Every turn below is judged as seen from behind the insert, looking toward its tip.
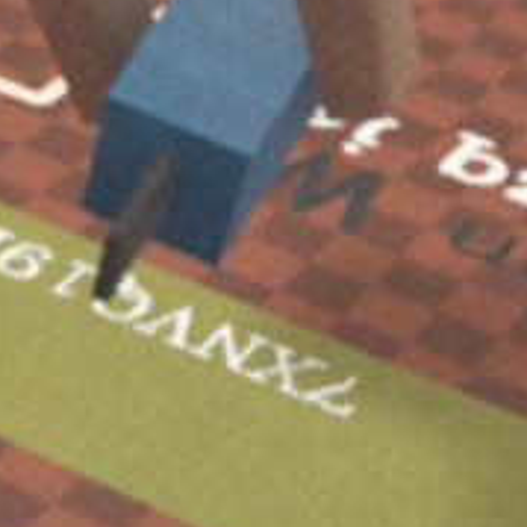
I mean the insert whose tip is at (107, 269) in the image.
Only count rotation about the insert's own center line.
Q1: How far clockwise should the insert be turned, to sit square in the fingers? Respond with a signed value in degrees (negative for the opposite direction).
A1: 28
